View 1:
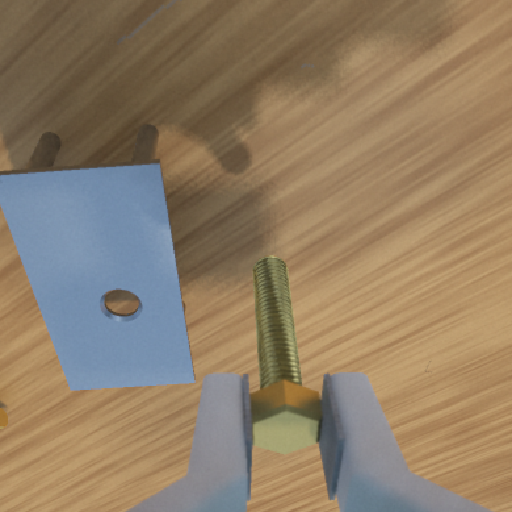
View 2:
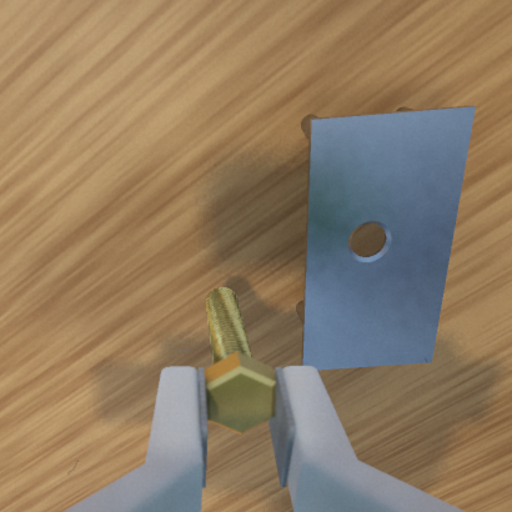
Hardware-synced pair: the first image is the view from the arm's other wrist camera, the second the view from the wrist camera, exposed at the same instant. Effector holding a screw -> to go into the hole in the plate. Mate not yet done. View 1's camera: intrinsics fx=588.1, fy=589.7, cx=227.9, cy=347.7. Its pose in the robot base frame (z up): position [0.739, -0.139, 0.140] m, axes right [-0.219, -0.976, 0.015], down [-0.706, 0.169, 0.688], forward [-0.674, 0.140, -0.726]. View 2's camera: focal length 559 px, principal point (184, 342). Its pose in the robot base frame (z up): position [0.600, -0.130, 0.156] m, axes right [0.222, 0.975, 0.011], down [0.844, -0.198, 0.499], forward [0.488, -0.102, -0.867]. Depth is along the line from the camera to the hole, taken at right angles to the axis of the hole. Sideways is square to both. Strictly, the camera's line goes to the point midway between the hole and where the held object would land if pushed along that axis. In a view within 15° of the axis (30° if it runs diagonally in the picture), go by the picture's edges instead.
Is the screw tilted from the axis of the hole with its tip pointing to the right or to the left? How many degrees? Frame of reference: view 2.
Left, 1 degree
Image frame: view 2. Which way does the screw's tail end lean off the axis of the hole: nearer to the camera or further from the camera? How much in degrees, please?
Nearer, 2 degrees
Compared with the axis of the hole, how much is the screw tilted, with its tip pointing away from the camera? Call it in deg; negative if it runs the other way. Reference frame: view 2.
+2
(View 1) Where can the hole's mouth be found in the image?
(121, 305)
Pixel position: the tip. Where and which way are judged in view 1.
(269, 268)
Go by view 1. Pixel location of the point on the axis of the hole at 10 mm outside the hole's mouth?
(116, 333)
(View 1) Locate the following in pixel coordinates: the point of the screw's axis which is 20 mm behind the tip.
(275, 330)
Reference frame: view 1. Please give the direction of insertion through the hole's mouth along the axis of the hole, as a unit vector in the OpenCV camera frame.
[-0.02, -0.69, 0.73]
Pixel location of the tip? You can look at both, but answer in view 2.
(221, 301)
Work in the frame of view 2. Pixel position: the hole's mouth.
(369, 242)
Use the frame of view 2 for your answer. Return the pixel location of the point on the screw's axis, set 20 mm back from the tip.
(228, 337)
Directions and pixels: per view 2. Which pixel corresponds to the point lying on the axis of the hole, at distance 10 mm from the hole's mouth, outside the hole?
(382, 257)
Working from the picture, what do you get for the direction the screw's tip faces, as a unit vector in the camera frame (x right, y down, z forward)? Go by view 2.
[-0.02, -0.46, 0.89]
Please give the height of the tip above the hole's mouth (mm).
4 mm
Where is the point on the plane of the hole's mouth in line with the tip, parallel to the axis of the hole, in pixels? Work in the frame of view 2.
(220, 294)
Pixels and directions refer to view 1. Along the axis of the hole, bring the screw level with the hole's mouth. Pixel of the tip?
(268, 258)
